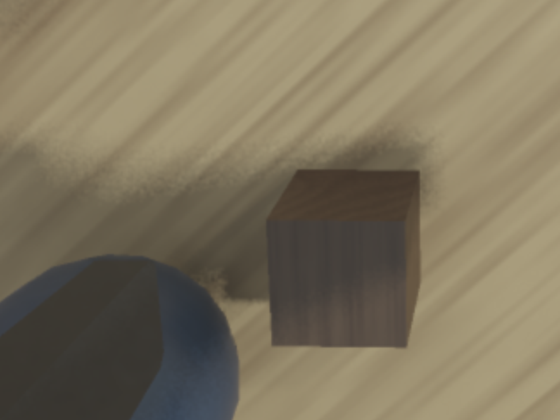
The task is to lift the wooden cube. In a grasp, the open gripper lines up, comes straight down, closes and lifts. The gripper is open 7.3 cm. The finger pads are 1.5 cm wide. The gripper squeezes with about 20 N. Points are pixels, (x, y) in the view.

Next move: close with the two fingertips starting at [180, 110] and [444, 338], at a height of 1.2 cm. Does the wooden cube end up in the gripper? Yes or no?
Yes
